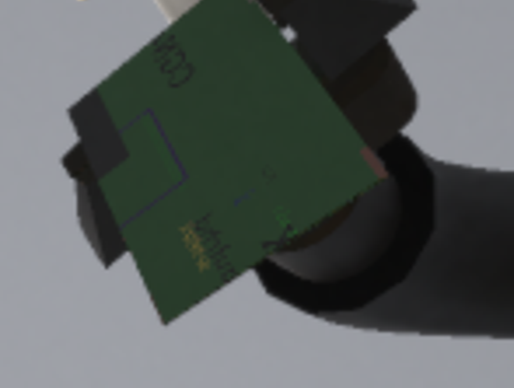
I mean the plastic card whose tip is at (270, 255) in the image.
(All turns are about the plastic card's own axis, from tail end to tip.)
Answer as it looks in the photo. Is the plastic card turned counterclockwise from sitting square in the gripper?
no
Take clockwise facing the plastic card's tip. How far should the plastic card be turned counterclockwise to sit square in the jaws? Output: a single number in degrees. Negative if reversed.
6
